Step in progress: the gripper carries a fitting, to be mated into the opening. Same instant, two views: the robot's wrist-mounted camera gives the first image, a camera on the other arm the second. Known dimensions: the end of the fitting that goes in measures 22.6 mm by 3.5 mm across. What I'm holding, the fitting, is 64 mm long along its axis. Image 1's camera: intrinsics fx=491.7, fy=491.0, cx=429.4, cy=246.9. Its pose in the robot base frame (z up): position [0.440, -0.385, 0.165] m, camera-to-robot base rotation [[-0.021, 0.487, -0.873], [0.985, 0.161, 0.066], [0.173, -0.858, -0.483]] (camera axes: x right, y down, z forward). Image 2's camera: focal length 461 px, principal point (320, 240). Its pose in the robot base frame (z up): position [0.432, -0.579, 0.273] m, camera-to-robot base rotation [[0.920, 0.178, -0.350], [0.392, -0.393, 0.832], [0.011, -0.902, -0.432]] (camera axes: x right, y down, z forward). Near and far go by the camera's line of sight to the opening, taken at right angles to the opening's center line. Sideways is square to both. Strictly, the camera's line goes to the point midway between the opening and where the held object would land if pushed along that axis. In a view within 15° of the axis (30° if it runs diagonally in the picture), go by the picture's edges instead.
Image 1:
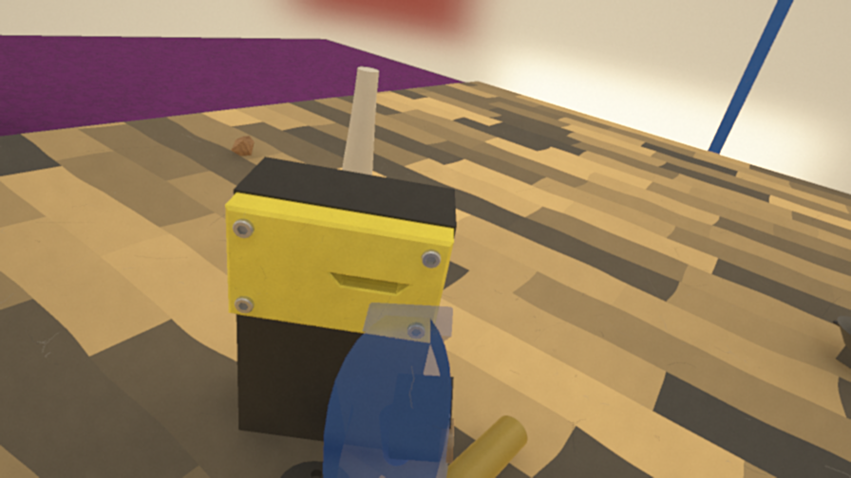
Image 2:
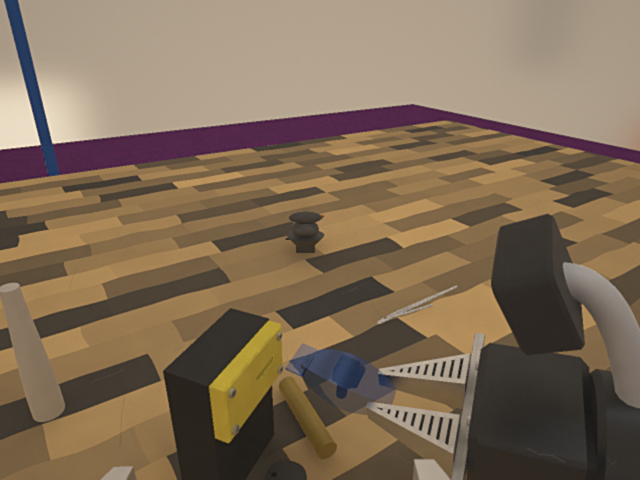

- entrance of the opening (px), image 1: (369, 285)
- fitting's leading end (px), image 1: (411, 308)
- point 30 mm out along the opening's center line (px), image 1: (352, 353)
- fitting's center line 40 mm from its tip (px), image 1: (390, 443)
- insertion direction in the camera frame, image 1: [0.02, -0.49, 0.87]
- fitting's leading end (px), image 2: (293, 357)
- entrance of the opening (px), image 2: (266, 368)
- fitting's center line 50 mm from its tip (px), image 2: (369, 391)
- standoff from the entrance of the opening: 12.2 mm
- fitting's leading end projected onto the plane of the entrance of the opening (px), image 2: (276, 352)
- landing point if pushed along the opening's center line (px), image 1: (413, 284)
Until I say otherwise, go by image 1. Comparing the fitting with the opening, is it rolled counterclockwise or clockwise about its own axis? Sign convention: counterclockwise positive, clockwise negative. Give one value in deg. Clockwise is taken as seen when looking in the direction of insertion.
+9.6
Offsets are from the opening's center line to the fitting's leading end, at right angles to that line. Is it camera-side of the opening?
Yes.
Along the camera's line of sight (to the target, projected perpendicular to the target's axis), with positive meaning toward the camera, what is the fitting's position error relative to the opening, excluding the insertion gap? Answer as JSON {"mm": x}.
{"mm": 2.7}
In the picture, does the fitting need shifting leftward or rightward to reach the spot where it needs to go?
It needs shifting leftward.
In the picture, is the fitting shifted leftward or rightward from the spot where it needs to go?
It's shifted rightward.
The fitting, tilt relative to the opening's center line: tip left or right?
right
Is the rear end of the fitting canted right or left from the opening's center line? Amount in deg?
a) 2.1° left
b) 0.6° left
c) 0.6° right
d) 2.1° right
a
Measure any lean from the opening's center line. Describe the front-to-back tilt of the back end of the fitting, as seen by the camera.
Leaning away from the camera
